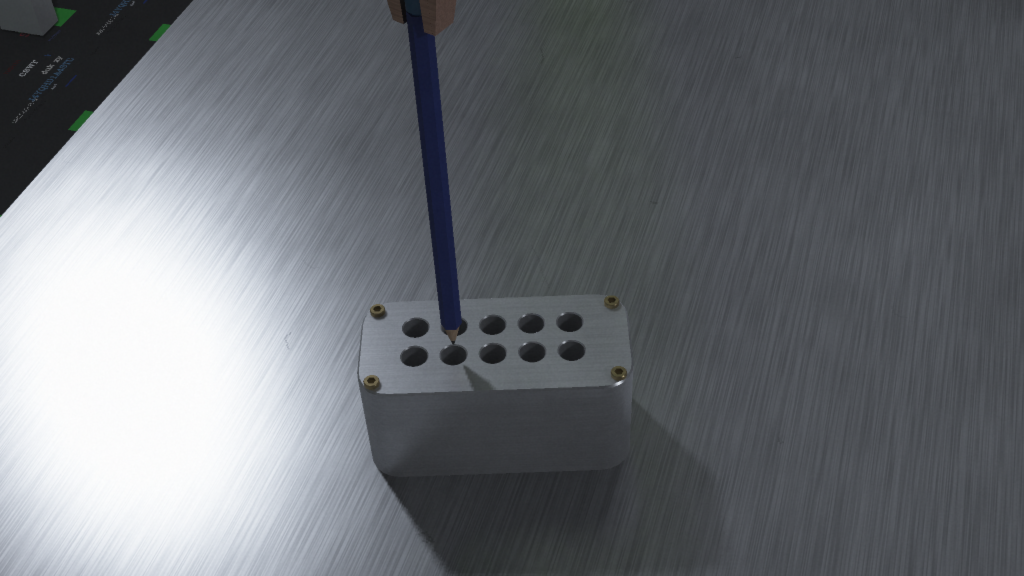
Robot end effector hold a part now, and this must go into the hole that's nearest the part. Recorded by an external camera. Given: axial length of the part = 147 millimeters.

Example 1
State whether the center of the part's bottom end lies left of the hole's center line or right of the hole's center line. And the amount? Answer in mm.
0.3 mm right

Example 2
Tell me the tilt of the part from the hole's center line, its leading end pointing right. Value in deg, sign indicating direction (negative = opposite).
0

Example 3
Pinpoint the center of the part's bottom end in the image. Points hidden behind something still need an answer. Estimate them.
[453, 343]

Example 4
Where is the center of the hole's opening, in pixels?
[453, 354]

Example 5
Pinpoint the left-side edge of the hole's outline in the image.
[440, 356]

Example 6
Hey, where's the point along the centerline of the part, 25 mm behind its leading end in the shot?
[448, 292]

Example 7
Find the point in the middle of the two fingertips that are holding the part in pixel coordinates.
[423, 21]

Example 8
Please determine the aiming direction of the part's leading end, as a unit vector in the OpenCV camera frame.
[0.04, 0.71, 0.70]

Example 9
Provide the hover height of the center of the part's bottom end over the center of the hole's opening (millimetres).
5.4

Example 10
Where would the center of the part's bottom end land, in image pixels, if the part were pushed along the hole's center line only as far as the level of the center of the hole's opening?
[454, 354]

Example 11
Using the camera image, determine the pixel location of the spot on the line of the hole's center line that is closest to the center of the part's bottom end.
[452, 344]

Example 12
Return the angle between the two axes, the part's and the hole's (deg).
0
